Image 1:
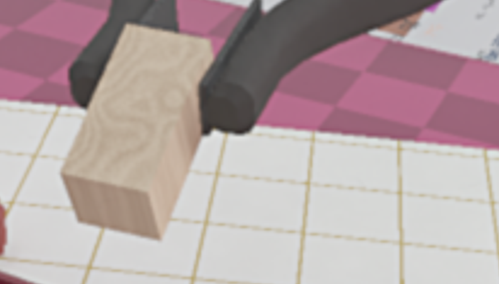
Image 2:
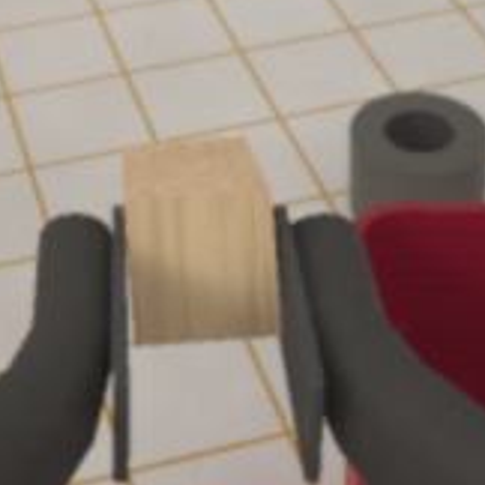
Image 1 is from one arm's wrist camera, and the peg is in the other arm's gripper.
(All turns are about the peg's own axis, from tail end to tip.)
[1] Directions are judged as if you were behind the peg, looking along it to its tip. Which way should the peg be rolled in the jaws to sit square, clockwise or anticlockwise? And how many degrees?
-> Clockwise, 4.1 degrees
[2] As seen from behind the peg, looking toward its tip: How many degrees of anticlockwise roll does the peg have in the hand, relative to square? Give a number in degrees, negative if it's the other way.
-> 4.1
